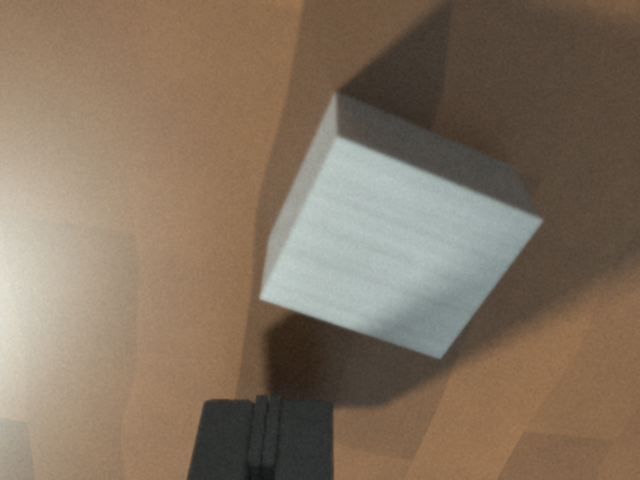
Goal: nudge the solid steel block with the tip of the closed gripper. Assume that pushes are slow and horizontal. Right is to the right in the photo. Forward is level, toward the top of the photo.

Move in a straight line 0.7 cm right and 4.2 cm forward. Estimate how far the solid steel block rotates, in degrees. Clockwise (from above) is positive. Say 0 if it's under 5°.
17
